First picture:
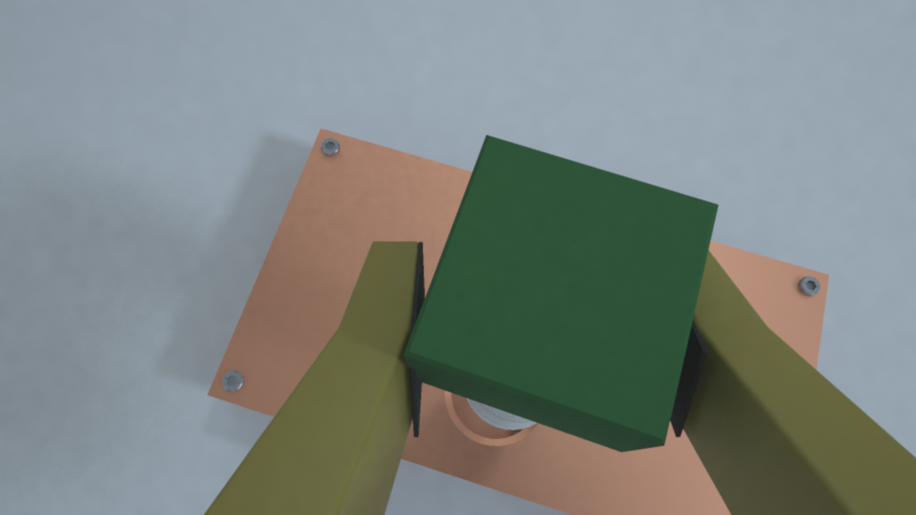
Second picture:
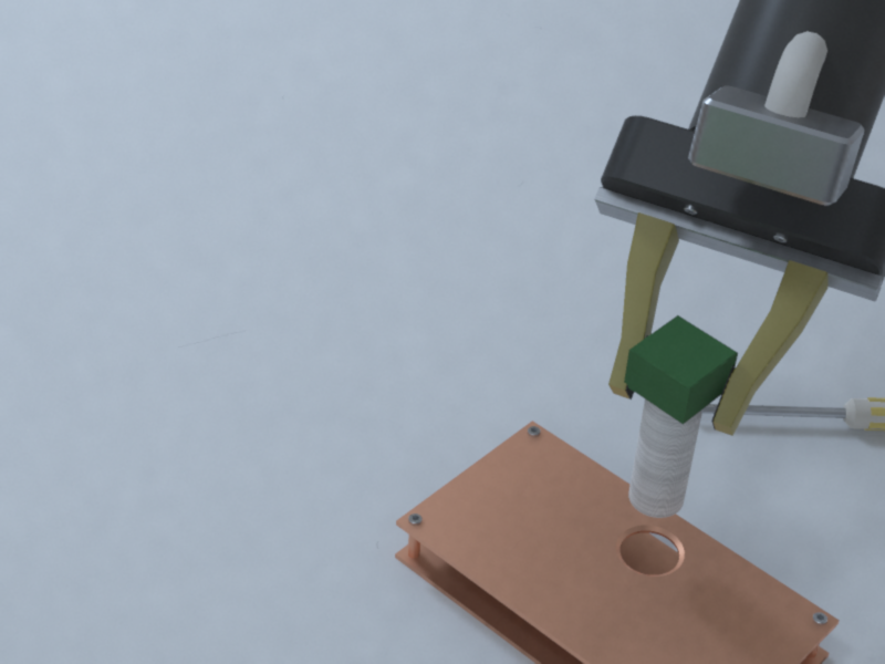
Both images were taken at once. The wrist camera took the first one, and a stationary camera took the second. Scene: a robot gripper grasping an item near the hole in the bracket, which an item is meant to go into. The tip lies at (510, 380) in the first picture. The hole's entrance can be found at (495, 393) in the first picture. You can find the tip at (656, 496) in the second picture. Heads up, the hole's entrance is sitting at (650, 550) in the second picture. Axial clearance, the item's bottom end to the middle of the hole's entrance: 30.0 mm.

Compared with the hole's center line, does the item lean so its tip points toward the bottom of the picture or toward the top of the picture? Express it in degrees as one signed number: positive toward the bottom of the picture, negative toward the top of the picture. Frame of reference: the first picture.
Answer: 2
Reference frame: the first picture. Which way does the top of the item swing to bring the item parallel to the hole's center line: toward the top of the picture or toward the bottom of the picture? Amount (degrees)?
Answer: down, 2 degrees
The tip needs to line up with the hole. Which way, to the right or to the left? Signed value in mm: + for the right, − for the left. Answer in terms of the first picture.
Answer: -1.4
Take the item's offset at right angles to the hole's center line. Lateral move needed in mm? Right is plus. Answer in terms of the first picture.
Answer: -1.4 mm
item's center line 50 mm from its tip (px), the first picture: (537, 331)
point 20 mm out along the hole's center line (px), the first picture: (501, 385)
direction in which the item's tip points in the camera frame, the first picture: [0.00, 0.33, 0.94]
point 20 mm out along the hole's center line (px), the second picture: (656, 515)
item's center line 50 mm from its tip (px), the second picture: (673, 405)
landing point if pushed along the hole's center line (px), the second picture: (646, 549)
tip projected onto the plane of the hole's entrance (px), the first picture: (500, 393)
